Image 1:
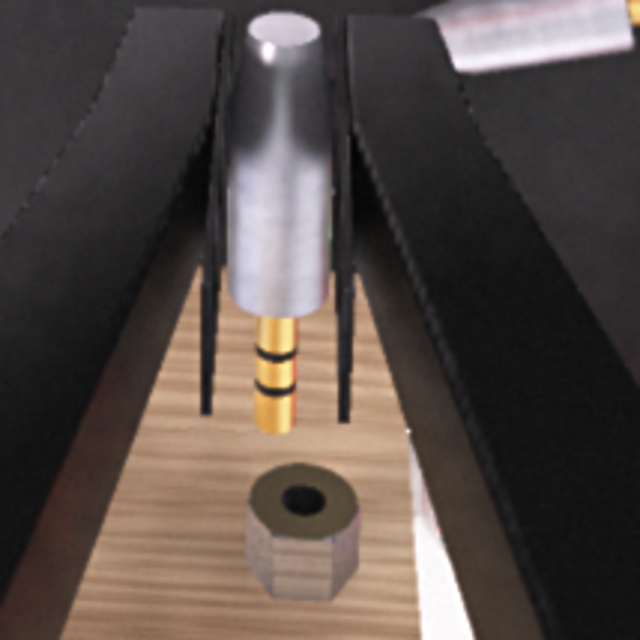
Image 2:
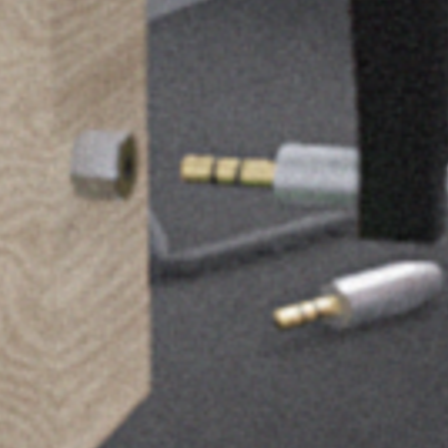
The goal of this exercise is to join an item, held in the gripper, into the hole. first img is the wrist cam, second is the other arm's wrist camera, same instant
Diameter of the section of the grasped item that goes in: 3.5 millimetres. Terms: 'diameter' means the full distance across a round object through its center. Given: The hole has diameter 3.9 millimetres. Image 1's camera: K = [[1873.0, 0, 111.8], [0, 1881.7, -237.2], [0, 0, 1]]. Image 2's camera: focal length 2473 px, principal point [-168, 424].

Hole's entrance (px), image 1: [303, 500]
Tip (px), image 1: [274, 425]
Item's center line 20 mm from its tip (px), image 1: [279, 225]
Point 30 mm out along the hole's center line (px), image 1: [312, 202]
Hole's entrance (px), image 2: [127, 167]
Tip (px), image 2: [184, 170]
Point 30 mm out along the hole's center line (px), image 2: [341, 182]
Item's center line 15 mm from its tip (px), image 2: [290, 177]
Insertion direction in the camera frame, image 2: [-0.90, -0.11, 0.42]
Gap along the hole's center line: 7.3 mm
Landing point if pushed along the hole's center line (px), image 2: [134, 166]
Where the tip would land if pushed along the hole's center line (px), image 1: [272, 494]
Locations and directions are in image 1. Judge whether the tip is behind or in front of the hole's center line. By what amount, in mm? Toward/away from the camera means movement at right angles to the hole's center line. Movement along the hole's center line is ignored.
0.5 mm behind
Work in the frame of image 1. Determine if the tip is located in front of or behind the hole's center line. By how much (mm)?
0.5 mm behind
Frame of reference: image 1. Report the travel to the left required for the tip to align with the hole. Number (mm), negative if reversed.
-2.7
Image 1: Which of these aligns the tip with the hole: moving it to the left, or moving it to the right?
Right
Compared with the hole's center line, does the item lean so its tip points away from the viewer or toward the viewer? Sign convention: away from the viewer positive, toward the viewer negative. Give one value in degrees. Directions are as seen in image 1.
0
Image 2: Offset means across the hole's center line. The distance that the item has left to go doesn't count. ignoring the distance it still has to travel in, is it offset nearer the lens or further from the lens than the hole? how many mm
further from the lens, 2.7 mm
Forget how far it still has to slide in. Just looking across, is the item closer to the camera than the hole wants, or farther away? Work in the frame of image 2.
farther away
